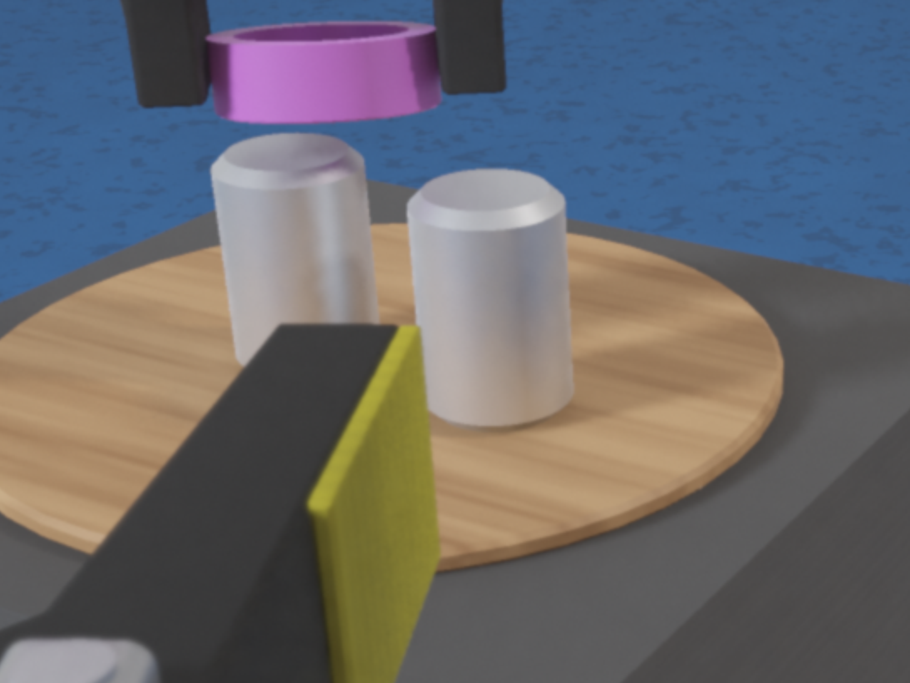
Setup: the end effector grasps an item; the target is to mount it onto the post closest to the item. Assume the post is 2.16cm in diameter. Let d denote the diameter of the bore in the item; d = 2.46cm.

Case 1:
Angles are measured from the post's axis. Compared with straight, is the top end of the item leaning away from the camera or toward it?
Away

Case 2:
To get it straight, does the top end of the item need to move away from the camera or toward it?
Toward

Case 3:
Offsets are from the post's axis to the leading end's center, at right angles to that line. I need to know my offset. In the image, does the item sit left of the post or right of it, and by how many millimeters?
Right of it, 6.7 mm
